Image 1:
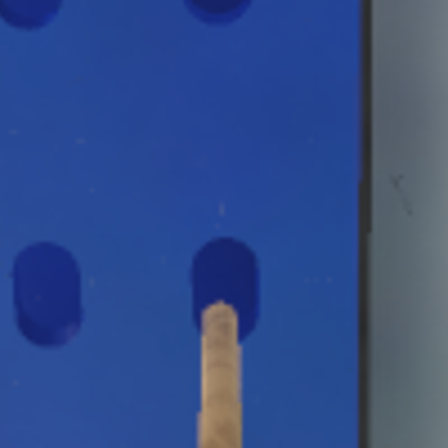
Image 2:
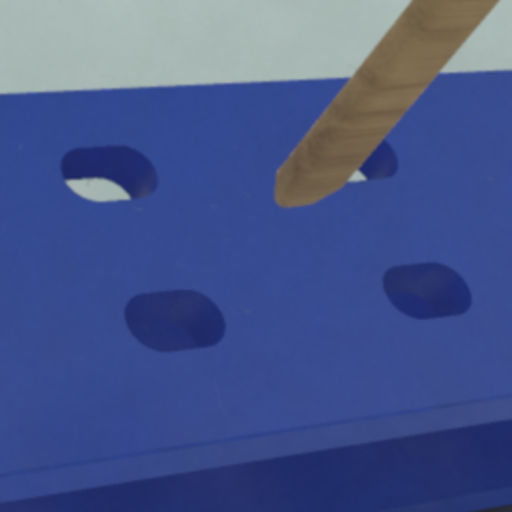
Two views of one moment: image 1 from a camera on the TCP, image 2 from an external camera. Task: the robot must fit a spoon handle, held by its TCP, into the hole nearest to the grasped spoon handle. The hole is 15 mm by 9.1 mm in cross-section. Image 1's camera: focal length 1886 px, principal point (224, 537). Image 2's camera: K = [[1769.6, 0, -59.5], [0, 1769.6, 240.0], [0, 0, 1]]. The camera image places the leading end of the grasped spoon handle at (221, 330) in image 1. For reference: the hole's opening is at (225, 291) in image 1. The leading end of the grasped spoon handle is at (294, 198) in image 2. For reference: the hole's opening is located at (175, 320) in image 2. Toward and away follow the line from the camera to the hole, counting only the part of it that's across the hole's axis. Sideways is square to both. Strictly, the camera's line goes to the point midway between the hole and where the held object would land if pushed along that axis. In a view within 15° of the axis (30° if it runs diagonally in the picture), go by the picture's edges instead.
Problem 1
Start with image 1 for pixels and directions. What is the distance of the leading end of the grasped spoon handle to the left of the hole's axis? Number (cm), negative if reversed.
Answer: 0.05
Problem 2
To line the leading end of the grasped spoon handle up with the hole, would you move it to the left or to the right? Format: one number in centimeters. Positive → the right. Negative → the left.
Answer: 0.05
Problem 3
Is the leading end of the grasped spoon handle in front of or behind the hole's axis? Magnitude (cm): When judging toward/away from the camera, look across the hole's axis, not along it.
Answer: in front, 0.39 cm
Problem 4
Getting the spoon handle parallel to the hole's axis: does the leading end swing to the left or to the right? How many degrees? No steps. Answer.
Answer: 0.0 degrees
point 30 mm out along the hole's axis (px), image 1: (225, 372)
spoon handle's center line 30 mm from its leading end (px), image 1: (221, 427)
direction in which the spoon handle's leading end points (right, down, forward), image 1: [0.00, -0.44, 0.90]
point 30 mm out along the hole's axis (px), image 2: (284, 184)
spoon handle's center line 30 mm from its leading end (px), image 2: (427, 34)
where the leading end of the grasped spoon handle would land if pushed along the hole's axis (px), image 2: (199, 314)
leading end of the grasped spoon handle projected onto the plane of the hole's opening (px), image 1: (221, 263)
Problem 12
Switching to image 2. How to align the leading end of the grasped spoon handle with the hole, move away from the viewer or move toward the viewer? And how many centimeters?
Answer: toward, 0.34 cm
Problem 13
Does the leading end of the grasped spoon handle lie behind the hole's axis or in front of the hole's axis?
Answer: behind
